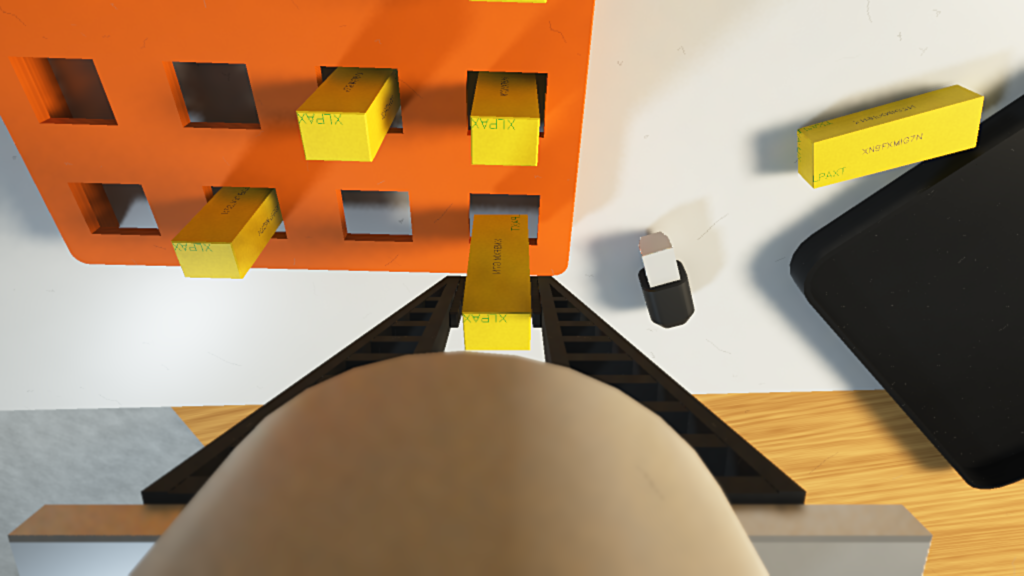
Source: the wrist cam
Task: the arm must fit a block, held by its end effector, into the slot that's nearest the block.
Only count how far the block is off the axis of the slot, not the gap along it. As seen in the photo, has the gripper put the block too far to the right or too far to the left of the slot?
It has put it too far to the left.
